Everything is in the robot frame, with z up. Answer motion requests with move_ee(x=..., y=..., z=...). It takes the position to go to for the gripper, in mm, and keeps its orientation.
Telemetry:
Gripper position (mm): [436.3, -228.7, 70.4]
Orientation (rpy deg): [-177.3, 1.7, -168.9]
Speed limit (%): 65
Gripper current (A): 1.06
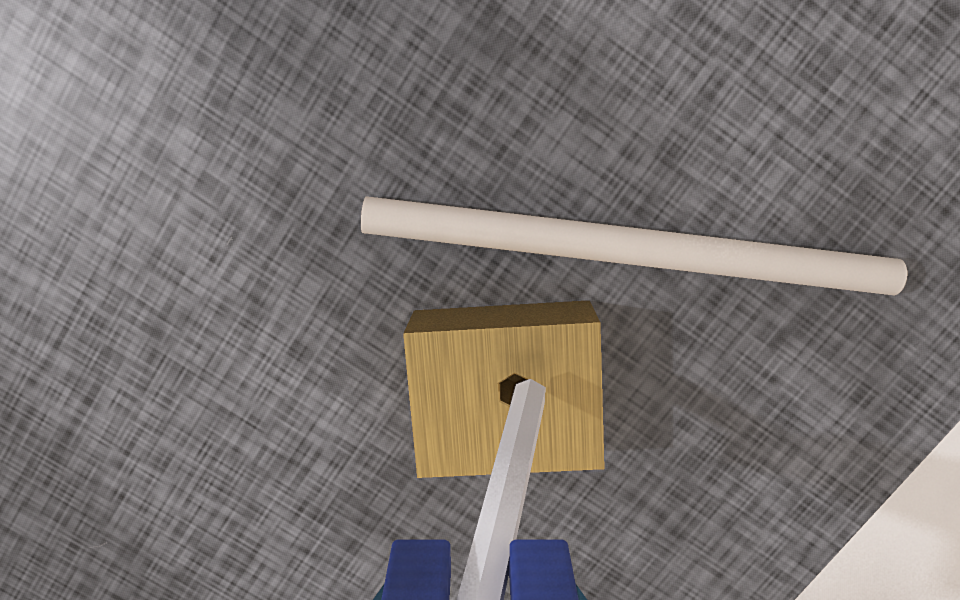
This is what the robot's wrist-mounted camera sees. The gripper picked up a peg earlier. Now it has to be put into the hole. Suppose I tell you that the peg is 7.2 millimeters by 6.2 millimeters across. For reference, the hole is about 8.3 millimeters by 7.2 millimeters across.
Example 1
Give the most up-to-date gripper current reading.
1.06 A
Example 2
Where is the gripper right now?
[436.3, -228.7, 70.4]
